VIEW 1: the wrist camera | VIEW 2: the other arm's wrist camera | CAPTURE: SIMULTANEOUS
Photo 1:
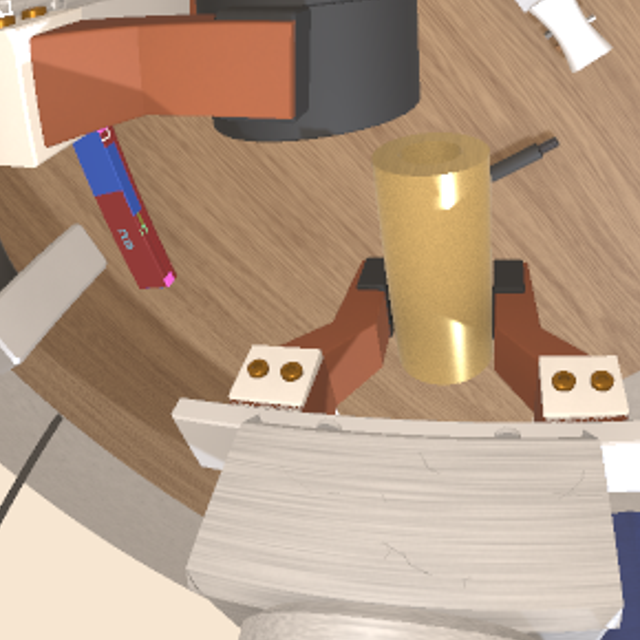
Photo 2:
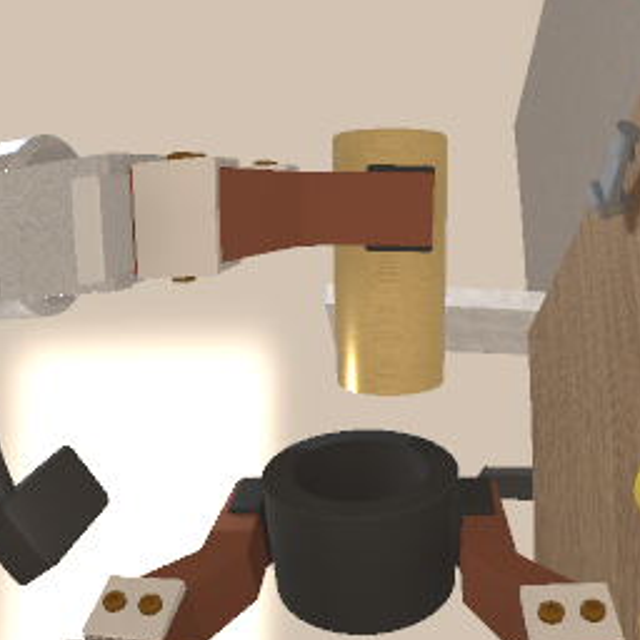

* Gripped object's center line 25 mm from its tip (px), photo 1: [436, 244]
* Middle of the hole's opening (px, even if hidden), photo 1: [316, 106]
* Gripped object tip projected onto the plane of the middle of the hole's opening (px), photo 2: [391, 427]
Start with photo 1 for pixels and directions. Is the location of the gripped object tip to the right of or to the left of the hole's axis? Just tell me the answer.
Right
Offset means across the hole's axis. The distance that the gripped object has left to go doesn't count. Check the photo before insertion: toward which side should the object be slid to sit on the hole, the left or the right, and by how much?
The left, 24.9 mm
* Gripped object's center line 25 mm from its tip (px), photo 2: [389, 283]
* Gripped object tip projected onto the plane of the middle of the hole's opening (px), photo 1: [428, 95]
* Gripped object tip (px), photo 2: [390, 378]
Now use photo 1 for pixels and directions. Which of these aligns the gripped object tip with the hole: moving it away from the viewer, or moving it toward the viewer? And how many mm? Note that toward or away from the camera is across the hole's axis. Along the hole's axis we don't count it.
0.6 mm toward
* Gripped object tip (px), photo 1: [430, 152]
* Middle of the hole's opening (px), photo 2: [359, 467]
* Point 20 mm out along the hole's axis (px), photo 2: [356, 385]
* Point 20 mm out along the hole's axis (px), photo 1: [326, 188]
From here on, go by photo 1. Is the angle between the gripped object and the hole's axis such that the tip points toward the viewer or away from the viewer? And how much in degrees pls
0.1° toward
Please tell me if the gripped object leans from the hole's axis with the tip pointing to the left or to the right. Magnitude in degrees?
1.4° left
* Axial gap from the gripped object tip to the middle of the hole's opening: 13.6 mm
